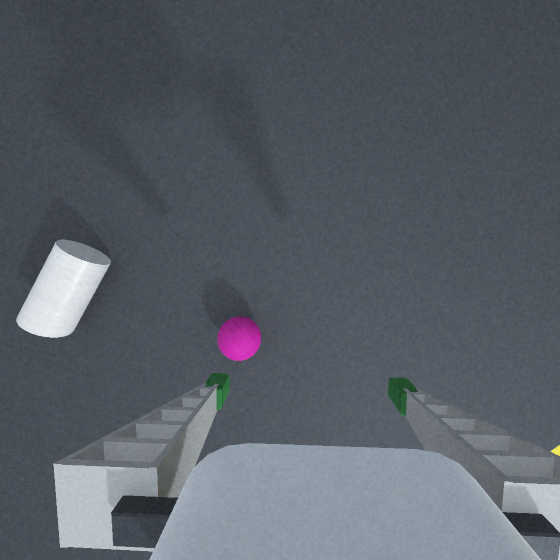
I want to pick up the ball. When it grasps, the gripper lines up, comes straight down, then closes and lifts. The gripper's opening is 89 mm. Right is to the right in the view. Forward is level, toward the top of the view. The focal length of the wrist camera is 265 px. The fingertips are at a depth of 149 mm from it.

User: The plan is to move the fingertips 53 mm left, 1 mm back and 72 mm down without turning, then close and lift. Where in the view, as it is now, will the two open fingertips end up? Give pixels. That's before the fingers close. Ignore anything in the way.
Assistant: [187, 342] and [292, 344]

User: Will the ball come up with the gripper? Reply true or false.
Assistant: true

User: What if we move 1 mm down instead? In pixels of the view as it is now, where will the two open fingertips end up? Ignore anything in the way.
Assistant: [229, 382] and [387, 386]

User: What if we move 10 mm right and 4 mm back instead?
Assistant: [247, 389] and [406, 393]

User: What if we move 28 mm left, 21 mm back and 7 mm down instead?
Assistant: [187, 409] and [335, 413]

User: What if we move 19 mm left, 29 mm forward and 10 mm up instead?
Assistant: [188, 339] and [360, 342]
